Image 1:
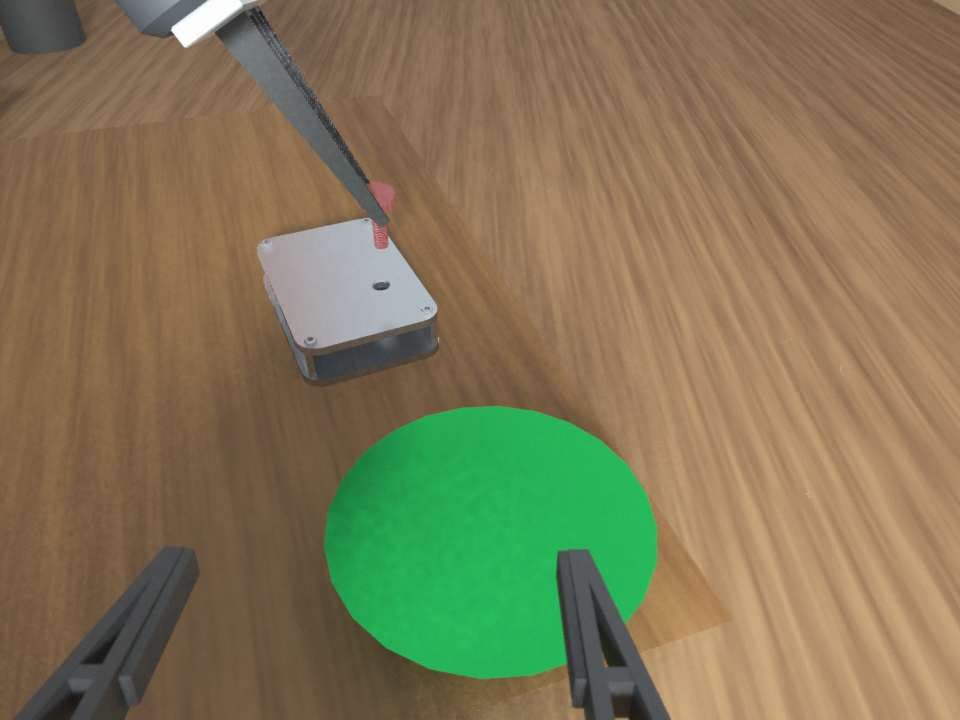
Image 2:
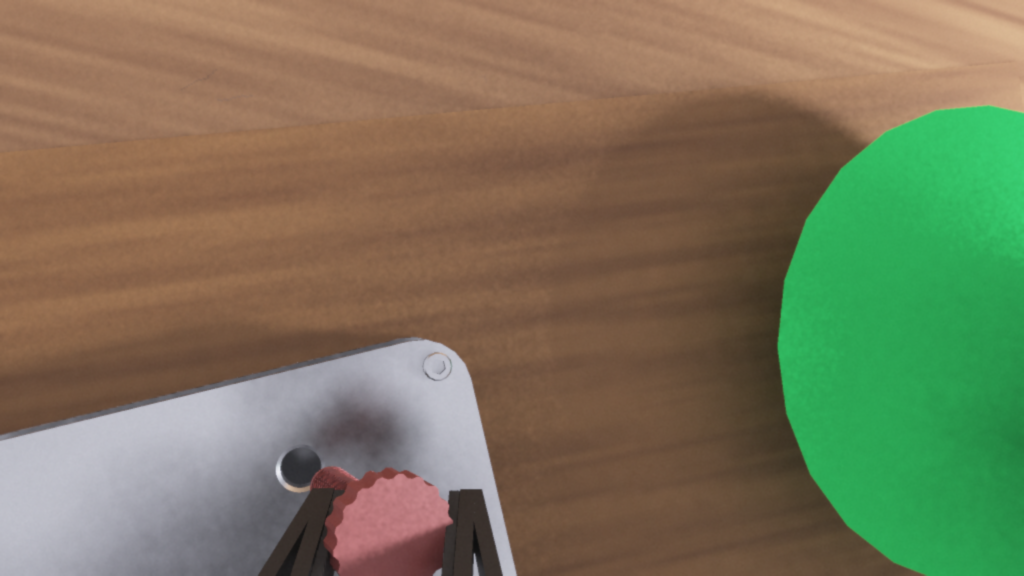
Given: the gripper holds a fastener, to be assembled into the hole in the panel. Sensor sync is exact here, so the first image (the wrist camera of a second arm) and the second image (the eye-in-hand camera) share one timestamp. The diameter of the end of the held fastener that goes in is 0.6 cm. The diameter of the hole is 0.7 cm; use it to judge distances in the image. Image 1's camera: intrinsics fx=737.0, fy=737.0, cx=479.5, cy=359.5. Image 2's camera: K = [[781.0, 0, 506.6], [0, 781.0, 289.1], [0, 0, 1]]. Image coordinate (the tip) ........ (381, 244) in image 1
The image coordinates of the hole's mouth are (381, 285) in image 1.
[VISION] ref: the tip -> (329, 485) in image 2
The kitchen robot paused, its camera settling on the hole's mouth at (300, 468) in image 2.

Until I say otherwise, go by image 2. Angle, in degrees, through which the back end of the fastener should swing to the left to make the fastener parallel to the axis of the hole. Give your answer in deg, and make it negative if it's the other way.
+16
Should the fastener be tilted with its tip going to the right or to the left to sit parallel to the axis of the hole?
right
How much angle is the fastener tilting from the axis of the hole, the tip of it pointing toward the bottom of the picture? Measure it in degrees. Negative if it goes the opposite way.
-1
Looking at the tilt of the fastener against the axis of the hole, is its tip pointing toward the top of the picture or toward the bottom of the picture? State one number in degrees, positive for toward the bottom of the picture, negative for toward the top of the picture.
-1
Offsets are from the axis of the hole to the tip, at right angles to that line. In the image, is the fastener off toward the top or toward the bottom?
Top
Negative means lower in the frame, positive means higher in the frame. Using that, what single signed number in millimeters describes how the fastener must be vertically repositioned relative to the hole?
-1.8 mm
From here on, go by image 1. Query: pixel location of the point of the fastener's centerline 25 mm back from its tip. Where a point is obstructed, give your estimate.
(376, 200)
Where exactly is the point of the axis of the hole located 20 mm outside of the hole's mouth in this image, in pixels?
(377, 246)
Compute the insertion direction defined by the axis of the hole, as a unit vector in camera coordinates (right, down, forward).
[0.00, 0.77, 0.64]
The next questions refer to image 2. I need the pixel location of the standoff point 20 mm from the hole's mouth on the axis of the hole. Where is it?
(294, 494)
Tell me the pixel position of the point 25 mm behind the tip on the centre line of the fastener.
(387, 531)
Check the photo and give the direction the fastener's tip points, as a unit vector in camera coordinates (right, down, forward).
[-0.47, 0.01, 0.88]
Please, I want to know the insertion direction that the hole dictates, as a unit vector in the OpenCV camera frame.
[-0.22, 0.03, 0.98]
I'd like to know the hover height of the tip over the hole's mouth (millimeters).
23.3 mm
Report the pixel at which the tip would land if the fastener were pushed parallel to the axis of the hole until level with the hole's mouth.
(330, 457)
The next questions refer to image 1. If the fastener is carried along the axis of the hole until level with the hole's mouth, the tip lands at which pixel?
(386, 291)
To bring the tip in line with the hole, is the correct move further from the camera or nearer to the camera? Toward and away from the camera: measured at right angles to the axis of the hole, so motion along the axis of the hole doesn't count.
further
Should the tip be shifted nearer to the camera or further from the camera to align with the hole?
further
